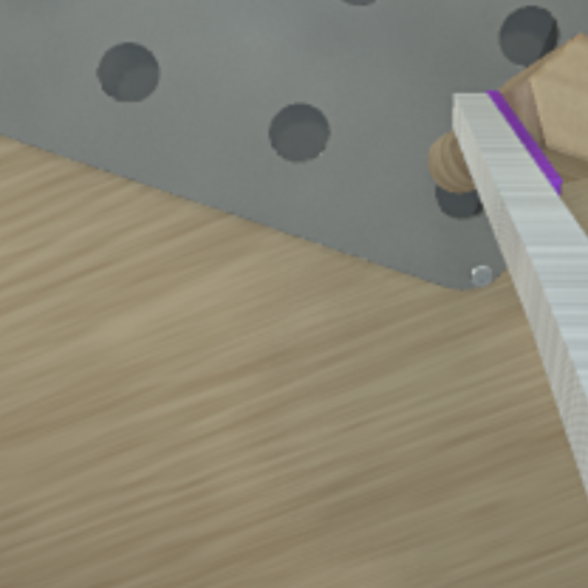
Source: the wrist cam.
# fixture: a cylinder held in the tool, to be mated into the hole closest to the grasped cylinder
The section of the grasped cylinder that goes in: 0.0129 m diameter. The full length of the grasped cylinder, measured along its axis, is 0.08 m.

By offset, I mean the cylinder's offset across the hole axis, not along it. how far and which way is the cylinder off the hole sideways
3 mm left
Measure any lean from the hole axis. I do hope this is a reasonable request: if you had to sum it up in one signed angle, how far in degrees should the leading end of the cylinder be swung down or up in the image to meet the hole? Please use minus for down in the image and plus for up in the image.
+22°
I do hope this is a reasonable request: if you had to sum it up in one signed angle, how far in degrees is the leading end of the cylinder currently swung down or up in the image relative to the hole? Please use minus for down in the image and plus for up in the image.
-22°
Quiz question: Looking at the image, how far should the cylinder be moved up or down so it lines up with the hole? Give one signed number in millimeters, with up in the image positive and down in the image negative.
-7 mm
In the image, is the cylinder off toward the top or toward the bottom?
Top
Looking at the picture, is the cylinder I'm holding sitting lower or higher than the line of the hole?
higher
